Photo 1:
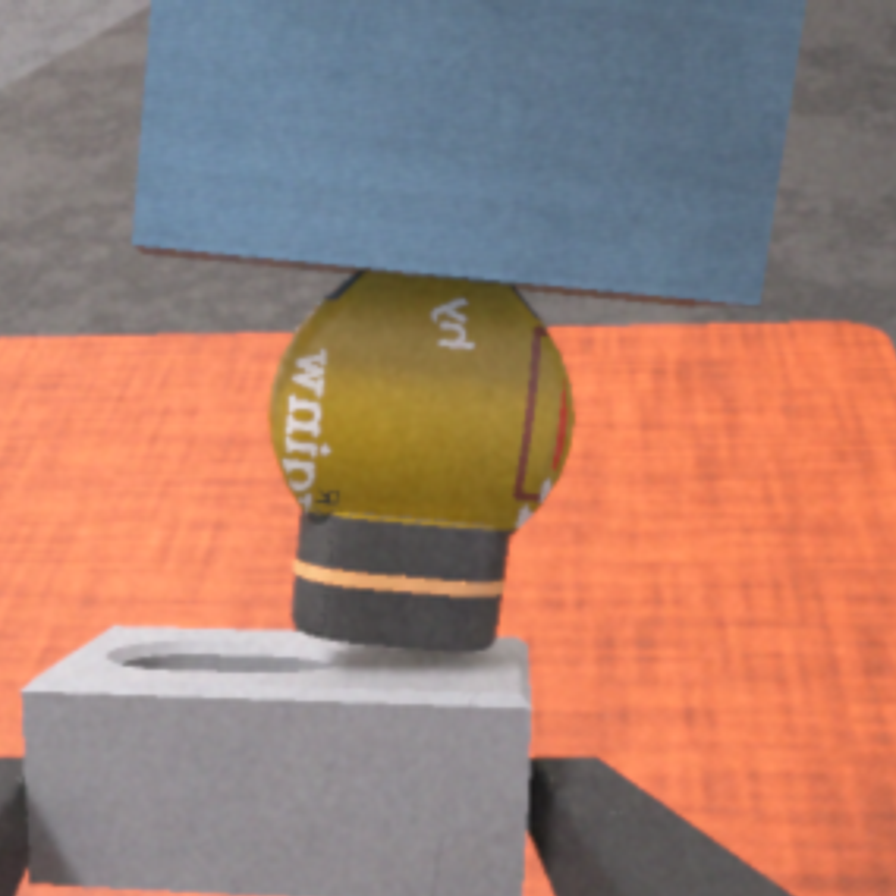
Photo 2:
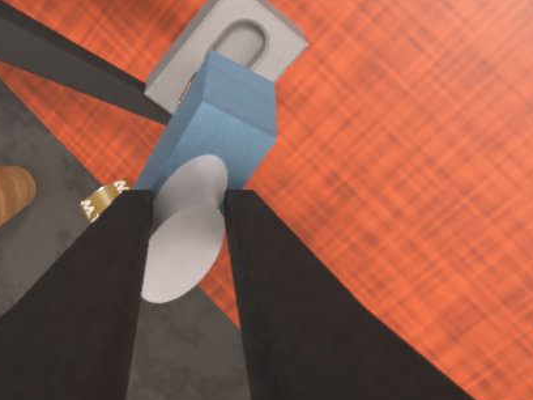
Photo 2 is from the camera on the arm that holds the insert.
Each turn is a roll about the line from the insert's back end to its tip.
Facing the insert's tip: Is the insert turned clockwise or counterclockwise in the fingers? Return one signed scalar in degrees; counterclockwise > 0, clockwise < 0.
27
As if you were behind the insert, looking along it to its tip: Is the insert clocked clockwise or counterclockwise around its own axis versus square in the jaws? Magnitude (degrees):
Clockwise, 27°
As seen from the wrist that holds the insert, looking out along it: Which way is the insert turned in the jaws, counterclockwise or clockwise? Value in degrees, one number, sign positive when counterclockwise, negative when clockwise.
-27
